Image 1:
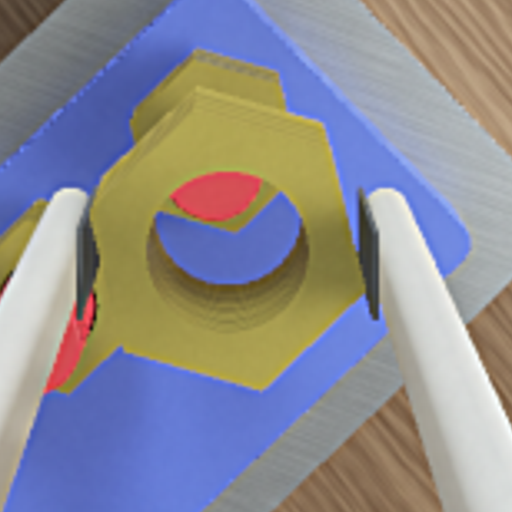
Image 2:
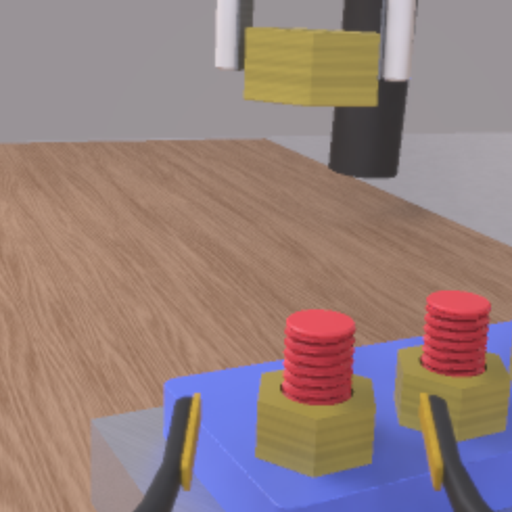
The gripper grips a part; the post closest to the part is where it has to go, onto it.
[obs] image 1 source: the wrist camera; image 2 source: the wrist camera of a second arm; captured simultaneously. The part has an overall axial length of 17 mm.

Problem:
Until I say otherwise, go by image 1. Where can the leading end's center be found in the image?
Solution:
[228, 212]
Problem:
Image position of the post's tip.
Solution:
[212, 171]
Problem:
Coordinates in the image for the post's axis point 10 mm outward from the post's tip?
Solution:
[210, 184]
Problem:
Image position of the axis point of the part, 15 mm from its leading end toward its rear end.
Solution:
[227, 246]
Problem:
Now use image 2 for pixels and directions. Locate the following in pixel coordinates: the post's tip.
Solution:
[320, 320]
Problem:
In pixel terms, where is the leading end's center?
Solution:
[310, 99]
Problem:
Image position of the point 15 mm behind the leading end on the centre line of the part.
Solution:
[313, 38]
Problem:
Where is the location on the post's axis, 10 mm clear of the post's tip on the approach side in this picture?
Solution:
[322, 286]
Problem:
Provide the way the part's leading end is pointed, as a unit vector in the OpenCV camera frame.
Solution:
[-0.05, 0.98, 0.21]
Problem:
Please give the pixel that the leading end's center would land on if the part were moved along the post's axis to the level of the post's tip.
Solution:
[297, 330]
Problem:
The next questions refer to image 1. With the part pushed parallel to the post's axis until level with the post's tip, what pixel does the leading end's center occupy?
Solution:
[233, 121]
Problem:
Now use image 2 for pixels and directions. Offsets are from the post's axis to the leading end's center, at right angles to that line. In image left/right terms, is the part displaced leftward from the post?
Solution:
Yes
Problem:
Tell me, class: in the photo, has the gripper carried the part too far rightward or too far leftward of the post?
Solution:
It has carried it too far leftward.
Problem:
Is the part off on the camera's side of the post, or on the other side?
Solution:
the camera's side
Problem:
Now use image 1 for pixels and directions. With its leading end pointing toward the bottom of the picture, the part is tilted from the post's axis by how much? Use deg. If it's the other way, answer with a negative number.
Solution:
-1.0
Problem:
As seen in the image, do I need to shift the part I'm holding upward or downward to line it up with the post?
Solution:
downward
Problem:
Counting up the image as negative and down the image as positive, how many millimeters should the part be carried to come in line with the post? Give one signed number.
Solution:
+9 mm
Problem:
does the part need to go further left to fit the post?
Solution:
yes
